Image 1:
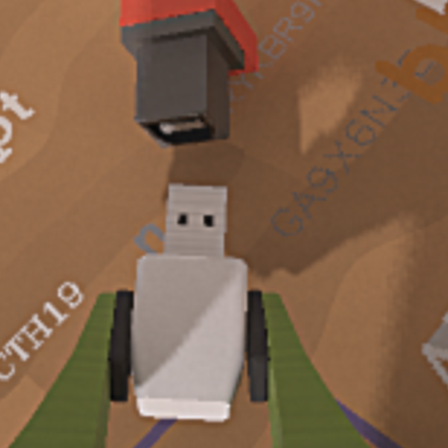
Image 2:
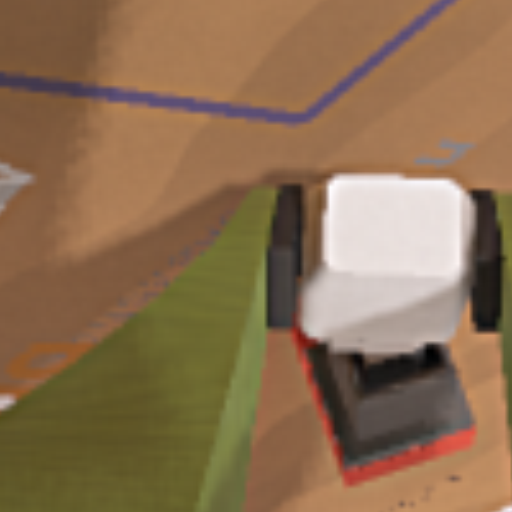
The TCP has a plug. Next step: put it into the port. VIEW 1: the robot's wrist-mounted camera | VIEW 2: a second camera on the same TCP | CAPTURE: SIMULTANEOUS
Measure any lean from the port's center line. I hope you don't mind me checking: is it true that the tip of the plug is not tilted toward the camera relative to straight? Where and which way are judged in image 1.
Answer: Yes
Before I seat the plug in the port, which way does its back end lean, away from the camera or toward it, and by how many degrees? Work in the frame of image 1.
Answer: Toward the camera, by 7 degrees.
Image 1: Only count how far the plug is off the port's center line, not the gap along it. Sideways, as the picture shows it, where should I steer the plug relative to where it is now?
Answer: Further left
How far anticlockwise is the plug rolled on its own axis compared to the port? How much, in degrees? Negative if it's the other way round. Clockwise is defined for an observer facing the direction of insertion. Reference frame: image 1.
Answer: -21
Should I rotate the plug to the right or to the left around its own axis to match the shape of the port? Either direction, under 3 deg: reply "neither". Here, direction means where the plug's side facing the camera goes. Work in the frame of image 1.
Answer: Left
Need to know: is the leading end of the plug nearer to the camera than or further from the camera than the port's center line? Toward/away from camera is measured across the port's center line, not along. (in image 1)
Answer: Nearer
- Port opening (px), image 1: (182,131)
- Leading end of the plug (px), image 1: (197,196)
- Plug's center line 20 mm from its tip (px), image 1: (189,323)
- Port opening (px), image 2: (392,343)
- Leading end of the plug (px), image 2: (371,317)
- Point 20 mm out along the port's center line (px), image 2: (396,272)
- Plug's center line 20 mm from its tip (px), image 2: (384,264)
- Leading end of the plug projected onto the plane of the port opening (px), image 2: (370,354)
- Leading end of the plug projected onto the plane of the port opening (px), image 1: (198,127)
